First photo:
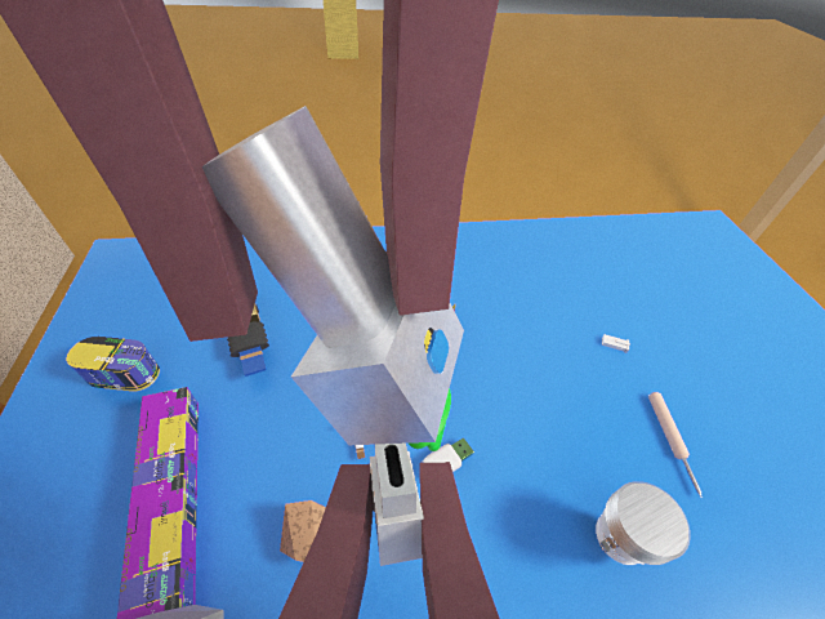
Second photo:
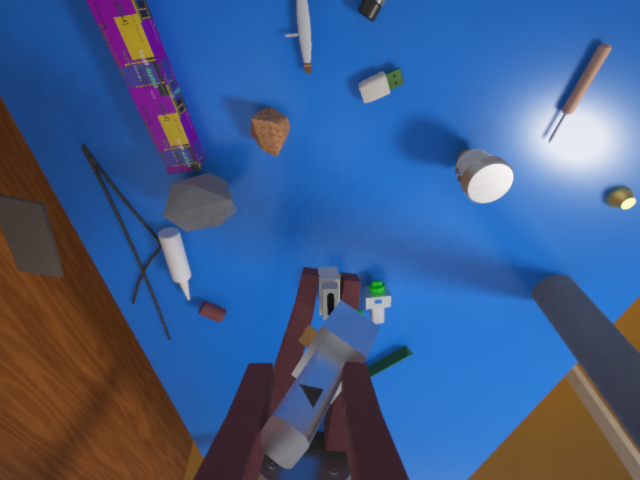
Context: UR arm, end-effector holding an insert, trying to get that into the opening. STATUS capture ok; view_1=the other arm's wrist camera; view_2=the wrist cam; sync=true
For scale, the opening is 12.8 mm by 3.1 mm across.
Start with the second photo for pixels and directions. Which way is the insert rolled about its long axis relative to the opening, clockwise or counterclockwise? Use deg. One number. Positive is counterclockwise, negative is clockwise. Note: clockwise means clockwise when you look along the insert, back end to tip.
-28
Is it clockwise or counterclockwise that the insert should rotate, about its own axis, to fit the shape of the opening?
counterclockwise
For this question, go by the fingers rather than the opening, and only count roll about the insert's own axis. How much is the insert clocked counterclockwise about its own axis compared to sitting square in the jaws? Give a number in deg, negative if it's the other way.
-28
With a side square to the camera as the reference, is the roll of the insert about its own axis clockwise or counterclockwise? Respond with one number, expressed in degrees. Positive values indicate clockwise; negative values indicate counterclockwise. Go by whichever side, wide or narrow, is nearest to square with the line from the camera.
3
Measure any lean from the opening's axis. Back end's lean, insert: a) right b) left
b
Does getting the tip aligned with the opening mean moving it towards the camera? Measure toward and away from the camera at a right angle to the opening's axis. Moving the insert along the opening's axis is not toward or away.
yes
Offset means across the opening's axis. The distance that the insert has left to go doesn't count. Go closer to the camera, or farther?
Closer.
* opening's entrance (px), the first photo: (393, 464)
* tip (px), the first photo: (439, 429)
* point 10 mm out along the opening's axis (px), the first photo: (393, 435)
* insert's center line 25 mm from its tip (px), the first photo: (391, 354)
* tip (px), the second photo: (355, 318)
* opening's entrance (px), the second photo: (330, 304)
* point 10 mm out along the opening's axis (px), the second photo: (332, 315)
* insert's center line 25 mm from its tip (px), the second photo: (336, 349)
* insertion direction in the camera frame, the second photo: [-0.04, -0.34, 0.94]
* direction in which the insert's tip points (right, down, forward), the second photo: [0.39, -0.31, 0.87]
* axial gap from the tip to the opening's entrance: 11.0 mm
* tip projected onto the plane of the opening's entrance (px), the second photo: (352, 306)
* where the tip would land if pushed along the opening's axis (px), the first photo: (438, 462)
